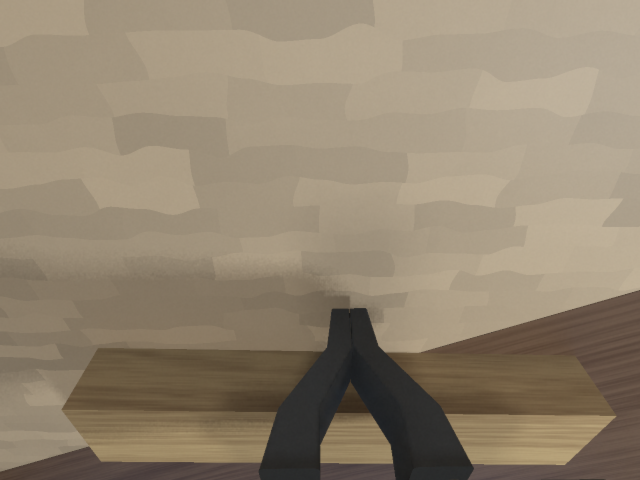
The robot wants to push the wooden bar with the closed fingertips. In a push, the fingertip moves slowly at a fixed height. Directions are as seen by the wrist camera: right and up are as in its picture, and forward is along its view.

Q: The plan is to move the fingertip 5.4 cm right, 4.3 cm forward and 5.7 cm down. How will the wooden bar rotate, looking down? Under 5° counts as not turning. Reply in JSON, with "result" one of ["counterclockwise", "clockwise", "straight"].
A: {"result": "clockwise"}

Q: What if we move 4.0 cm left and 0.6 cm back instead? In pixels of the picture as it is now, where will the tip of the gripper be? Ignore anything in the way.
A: [234, 332]
